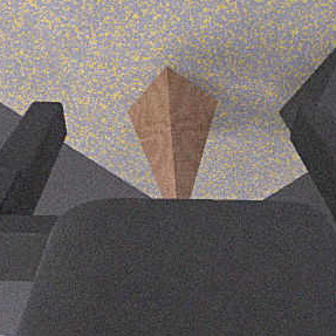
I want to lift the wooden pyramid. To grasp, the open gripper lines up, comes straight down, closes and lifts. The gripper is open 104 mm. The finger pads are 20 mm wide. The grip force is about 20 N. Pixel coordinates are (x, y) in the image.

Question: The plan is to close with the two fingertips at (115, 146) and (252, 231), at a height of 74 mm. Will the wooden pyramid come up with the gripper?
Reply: Yes
